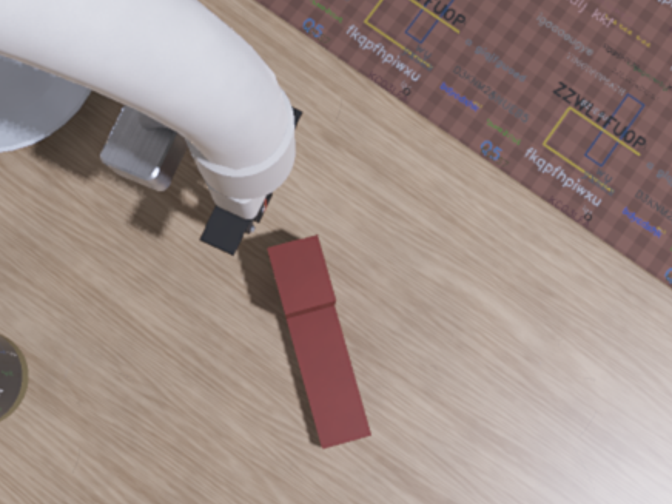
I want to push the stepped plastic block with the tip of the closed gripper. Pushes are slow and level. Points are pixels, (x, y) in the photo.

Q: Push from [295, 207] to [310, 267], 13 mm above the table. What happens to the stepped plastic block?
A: It slides along with almost no turn.
